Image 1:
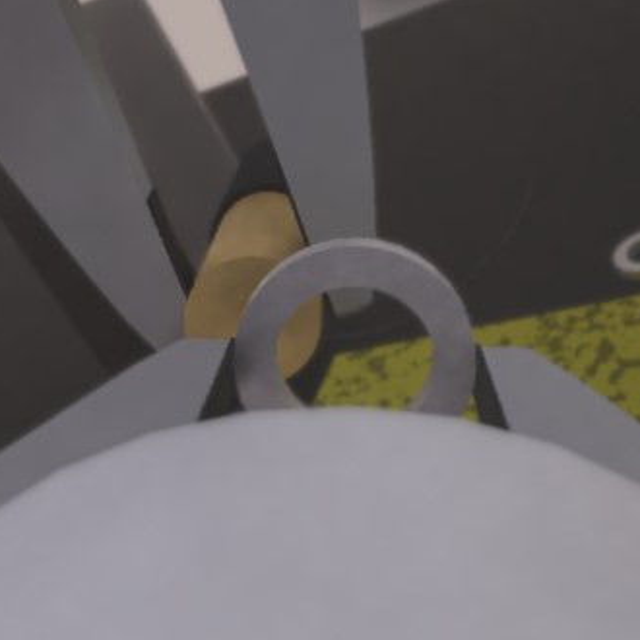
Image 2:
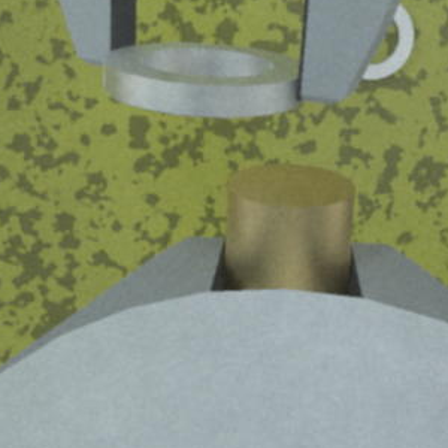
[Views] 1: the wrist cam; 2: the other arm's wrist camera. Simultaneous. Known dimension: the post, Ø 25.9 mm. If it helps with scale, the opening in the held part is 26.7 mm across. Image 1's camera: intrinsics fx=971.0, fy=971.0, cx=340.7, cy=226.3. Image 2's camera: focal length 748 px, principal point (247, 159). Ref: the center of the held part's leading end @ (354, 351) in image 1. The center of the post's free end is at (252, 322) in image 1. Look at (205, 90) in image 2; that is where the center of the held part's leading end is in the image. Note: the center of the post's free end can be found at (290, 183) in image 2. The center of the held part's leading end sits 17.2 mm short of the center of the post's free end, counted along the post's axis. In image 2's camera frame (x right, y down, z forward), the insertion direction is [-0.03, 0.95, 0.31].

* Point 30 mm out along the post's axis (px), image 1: (239, 383)
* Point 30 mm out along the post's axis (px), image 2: (297, 33)
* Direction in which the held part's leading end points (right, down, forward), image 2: [-0.07, 0.94, 0.32]
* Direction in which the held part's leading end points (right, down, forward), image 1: [0.02, -0.23, 0.97]
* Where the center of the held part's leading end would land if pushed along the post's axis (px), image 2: (205, 171)
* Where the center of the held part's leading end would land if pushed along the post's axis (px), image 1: (351, 319)
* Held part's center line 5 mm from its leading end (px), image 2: (206, 66)

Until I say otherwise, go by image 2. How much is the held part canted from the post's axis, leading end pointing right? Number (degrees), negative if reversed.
-2.4

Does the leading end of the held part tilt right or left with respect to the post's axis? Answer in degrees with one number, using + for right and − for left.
-2.4

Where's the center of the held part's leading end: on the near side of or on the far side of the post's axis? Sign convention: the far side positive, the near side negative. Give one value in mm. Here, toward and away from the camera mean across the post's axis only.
6.5

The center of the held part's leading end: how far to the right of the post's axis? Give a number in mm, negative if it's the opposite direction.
-17.6

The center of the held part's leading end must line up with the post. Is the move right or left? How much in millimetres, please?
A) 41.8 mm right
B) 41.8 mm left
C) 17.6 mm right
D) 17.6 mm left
C

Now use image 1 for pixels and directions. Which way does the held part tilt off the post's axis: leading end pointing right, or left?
Right

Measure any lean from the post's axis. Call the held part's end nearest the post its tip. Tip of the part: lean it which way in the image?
Left

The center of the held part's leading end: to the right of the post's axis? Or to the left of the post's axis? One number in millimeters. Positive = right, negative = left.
18.7

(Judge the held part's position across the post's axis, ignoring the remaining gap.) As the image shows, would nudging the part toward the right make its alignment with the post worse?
Yes
